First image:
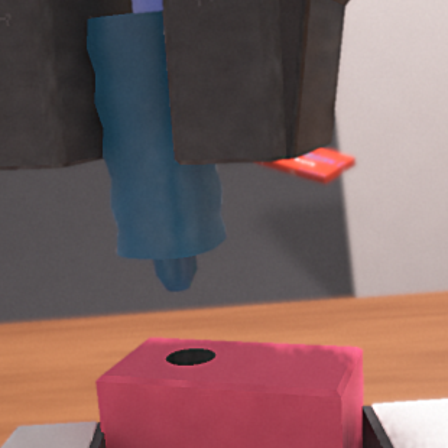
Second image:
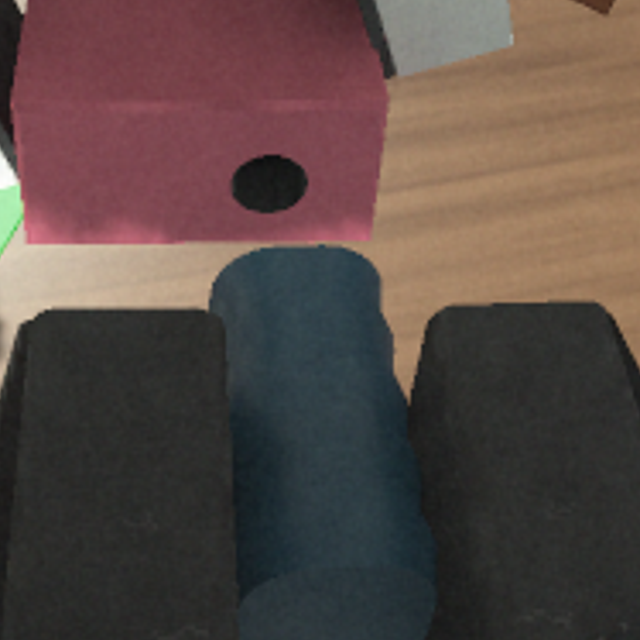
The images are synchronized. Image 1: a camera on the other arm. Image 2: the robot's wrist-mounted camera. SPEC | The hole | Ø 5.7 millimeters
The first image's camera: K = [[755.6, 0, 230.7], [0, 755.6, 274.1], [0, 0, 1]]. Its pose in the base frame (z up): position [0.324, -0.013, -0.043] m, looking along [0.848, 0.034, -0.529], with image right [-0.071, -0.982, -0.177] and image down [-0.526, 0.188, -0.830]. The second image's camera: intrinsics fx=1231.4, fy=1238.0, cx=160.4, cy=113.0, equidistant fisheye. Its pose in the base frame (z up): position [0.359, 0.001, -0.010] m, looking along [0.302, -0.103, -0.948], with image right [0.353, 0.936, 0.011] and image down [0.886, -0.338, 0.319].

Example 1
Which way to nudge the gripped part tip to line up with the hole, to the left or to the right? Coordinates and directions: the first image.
right
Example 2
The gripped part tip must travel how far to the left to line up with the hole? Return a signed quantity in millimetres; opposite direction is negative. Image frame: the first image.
-0.8
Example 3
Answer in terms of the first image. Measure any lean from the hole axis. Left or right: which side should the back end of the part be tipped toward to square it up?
Right
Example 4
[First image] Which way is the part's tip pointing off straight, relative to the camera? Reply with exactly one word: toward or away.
away
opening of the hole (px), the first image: (190, 356)
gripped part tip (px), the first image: (178, 287)
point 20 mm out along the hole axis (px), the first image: (177, 189)
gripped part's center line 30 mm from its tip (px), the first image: (145, 16)
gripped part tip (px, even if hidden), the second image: (288, 261)
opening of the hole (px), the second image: (269, 184)
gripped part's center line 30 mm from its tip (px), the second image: (334, 621)
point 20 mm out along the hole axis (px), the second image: (288, 388)
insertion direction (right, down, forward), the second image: [0.00, -0.62, 0.78]
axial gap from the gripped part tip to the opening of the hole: 8.6 mm
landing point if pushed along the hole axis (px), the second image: (279, 182)
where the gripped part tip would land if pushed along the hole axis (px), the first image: (184, 356)
